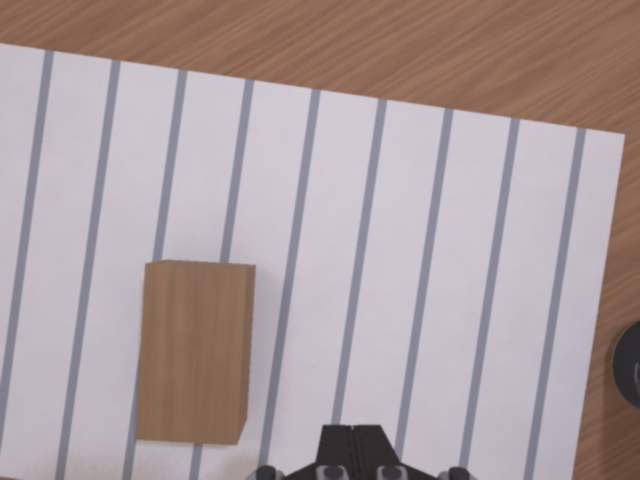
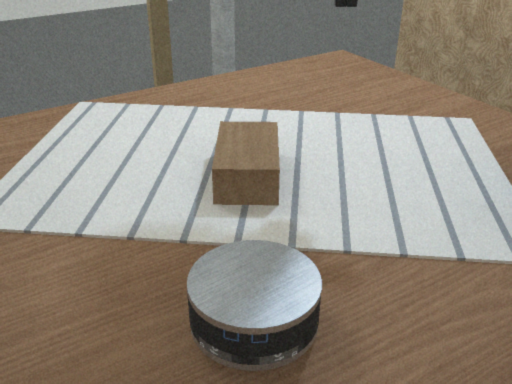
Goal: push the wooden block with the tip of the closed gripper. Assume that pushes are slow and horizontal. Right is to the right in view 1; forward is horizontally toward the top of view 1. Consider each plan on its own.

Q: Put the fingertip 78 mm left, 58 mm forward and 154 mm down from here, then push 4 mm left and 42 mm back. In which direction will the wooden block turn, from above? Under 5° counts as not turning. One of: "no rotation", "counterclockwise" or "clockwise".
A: no rotation

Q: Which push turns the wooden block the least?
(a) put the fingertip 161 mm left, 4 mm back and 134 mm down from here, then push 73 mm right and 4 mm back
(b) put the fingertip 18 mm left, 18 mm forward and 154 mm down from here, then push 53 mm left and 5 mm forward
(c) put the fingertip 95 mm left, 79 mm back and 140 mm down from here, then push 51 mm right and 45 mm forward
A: (a)

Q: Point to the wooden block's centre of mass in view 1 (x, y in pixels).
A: (199, 346)

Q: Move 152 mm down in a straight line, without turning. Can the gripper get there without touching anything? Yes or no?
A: Yes

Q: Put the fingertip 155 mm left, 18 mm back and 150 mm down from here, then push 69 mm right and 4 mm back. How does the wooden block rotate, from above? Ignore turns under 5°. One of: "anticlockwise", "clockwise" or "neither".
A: anticlockwise

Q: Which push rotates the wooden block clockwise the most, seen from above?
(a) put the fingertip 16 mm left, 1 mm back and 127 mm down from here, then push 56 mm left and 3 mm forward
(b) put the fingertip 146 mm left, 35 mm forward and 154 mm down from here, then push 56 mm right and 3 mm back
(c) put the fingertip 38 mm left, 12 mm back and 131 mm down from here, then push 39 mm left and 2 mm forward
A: (b)

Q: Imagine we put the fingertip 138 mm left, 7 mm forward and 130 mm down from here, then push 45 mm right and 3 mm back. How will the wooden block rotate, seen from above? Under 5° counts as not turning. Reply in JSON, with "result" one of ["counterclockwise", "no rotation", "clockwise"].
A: {"result": "clockwise"}

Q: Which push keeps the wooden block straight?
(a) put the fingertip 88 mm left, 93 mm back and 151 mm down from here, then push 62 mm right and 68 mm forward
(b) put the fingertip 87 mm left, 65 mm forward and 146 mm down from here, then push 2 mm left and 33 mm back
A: (b)
